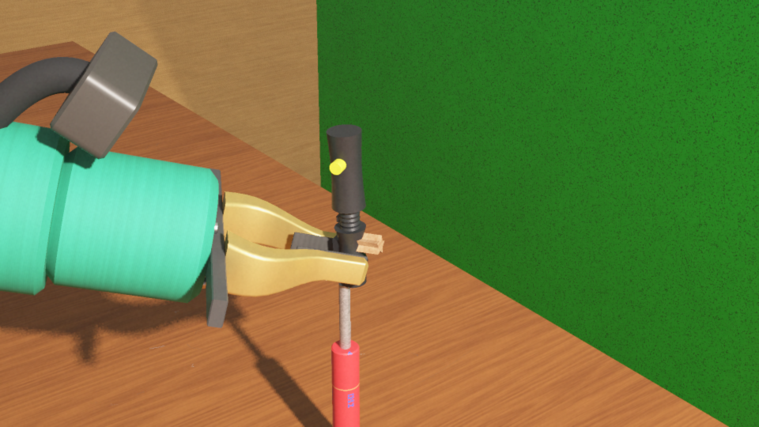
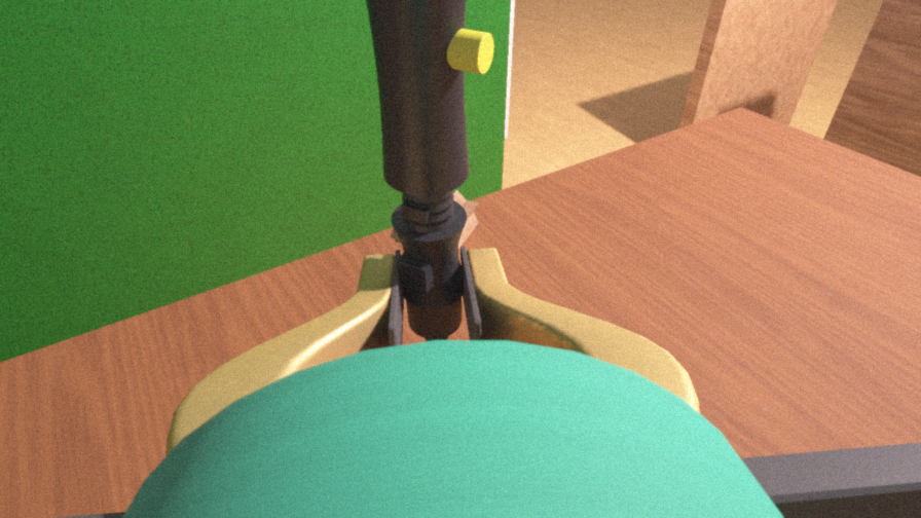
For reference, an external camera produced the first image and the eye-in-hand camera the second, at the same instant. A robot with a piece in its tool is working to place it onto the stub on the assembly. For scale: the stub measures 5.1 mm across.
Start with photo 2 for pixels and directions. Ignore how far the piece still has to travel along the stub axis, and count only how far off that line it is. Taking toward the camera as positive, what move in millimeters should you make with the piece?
4 mm
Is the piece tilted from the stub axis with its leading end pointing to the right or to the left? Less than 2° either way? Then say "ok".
ok
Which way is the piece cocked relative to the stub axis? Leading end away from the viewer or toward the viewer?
away
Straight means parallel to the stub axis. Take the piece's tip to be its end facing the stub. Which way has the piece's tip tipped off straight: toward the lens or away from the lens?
Away from the lens, by 3°.
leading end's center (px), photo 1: [353, 281]
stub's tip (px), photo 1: [344, 283]
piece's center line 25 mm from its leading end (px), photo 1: [350, 231]
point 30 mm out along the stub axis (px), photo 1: [343, 223]
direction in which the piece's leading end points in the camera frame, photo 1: [0.05, 0.90, 0.43]
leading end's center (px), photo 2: [435, 319]
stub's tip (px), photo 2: [436, 335]
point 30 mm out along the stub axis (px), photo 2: [431, 216]
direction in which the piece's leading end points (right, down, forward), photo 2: [0.00, 0.76, 0.65]
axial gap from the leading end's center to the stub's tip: 0 mm
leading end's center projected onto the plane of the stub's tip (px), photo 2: [435, 321]
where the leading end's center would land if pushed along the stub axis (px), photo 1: [353, 282]
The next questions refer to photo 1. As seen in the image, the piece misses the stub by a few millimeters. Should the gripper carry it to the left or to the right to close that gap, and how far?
To the left, 4 mm
